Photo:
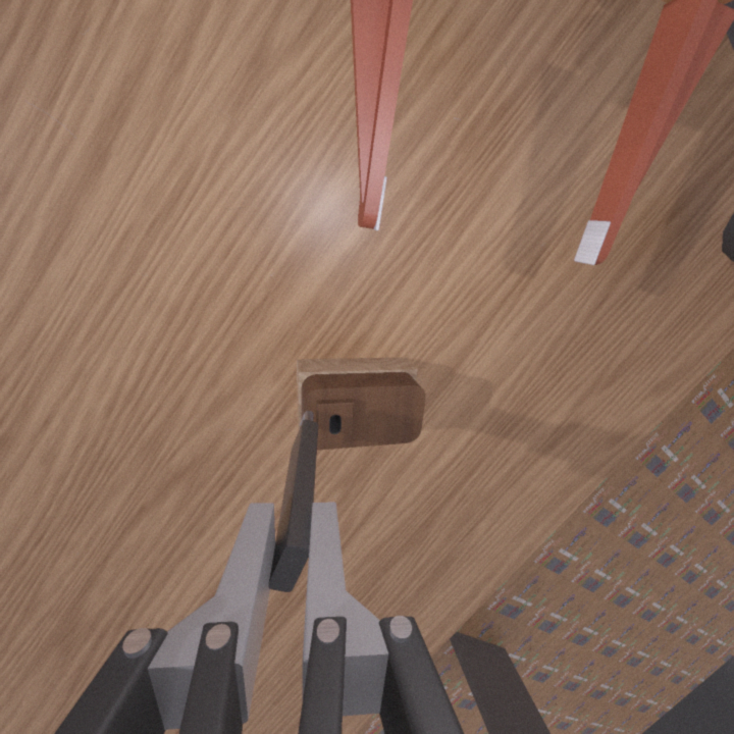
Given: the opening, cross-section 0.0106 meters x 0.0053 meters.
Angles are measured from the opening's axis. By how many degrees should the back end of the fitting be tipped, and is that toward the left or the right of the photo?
8°, toward the right.

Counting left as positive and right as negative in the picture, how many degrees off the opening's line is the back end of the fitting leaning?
8°

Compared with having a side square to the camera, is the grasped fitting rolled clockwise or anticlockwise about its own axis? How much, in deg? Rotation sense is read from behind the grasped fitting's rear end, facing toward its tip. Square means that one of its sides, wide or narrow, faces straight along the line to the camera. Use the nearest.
13° clockwise

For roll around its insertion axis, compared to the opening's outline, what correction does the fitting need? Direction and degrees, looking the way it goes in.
Counterclockwise 19°

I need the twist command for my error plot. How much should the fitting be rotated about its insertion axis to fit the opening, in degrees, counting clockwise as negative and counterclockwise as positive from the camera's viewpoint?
19°

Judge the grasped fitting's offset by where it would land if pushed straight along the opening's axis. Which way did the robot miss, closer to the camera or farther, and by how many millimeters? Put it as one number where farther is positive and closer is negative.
-7.5 mm

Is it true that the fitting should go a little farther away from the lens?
Yes

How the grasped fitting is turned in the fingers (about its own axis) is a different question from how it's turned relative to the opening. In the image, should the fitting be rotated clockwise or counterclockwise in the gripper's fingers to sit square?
counterclockwise

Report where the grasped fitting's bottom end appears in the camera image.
(306,418)

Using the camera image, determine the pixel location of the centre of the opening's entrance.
(335,424)

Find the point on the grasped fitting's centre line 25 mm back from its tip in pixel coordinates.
(303,449)

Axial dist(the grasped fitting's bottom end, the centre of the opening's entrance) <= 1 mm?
Yes

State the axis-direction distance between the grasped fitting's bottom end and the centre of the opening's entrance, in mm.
0.9

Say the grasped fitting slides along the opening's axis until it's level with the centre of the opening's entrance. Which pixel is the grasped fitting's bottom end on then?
(306,417)

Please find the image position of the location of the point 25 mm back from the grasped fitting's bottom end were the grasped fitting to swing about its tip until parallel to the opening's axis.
(311,448)
